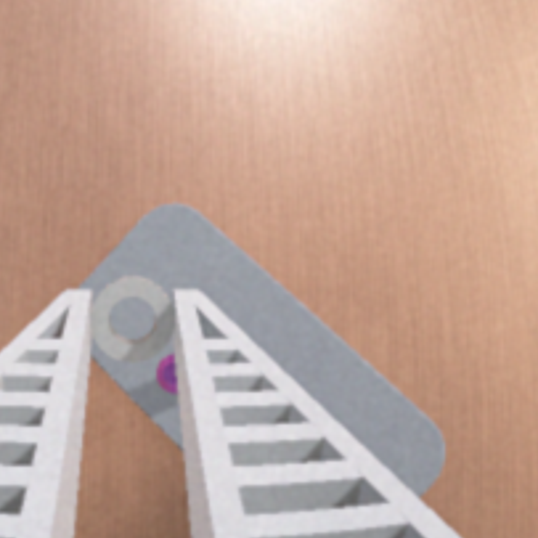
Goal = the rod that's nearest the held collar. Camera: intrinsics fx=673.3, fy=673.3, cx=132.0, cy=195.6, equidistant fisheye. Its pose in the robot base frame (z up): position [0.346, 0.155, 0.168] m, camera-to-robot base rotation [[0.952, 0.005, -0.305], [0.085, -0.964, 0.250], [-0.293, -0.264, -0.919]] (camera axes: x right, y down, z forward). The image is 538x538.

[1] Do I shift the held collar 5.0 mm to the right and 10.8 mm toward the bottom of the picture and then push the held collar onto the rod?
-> No. Swing the held collar's rear end 17° to the left and 12° toward the top of the picture, pivoting on its leading end. Then make that move, and guide it straight on.
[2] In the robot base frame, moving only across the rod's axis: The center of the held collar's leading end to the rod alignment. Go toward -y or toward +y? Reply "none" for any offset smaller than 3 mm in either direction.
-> -y
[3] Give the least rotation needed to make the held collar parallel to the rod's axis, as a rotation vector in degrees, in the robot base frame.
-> [-11, -18, 0]
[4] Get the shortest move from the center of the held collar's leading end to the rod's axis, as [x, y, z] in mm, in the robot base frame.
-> [6.0, -10.3, 0.0]
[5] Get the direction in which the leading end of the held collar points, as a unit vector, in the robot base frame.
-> [-0.30, 0.18, -0.94]
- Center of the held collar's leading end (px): [132, 316]
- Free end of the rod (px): [173, 373]
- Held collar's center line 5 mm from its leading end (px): [132, 319]
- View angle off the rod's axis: 14°
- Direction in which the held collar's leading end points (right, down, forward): [0.00, 0.07, 1.00]
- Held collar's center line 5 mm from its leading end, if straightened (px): [124, 313]
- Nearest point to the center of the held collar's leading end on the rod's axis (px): [158, 372]
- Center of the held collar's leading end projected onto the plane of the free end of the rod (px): [149, 322]
